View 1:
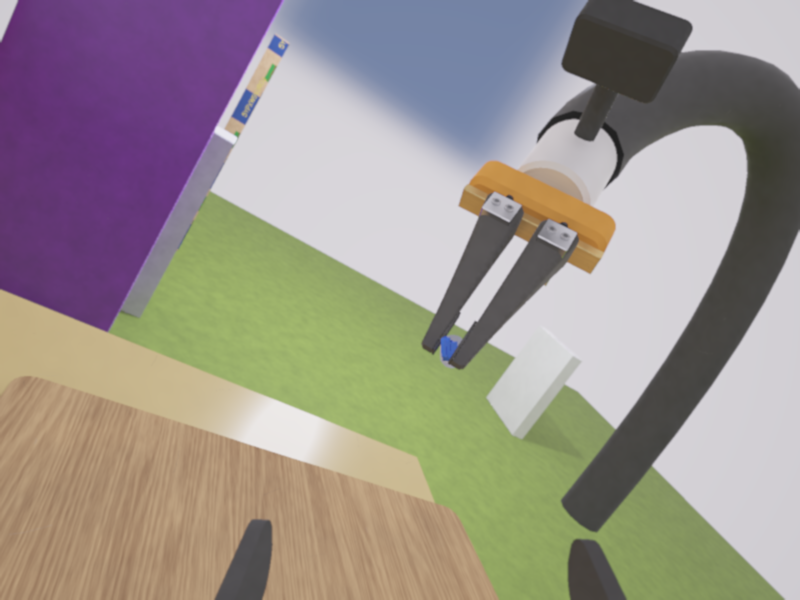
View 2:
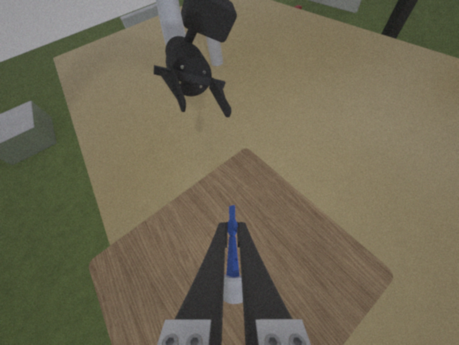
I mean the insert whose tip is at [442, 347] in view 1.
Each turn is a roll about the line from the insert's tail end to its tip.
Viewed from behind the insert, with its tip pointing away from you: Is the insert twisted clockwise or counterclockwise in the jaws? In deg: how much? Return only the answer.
Clockwise, 32°
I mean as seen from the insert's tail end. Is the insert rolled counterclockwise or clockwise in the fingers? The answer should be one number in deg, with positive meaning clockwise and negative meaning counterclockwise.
32
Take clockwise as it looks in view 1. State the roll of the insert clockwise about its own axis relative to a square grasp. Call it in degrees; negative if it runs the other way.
-32
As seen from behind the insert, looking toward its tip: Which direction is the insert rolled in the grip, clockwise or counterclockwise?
Clockwise
